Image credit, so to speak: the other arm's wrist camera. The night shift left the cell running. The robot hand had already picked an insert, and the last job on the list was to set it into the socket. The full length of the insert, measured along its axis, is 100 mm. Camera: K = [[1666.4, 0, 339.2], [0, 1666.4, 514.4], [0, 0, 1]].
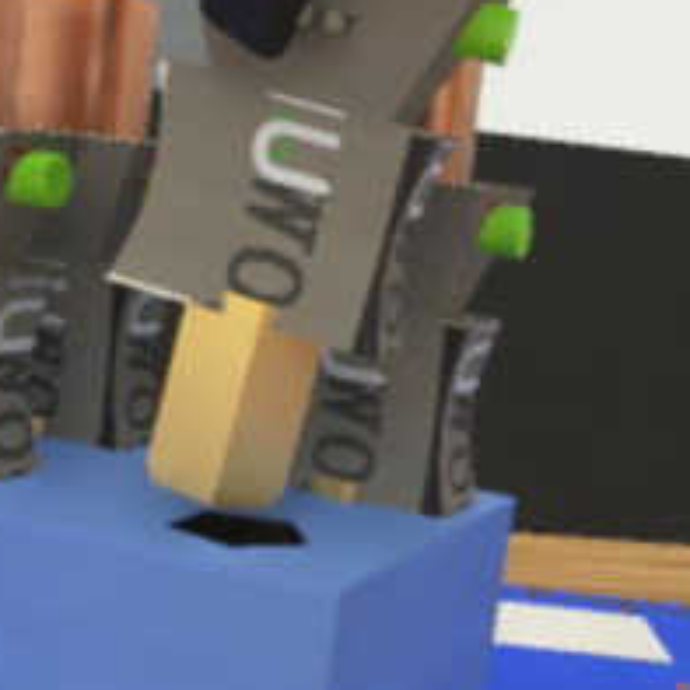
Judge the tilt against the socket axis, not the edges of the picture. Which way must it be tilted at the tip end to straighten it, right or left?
right
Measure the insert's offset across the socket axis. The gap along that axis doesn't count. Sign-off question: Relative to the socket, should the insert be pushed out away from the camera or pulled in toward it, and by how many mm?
In toward the camera, 3.3 mm
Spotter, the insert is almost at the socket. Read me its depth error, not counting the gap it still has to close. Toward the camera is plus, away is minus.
-3.3 mm
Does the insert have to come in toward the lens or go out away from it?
in
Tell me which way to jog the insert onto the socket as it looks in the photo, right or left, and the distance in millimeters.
Right, 5.0 millimeters
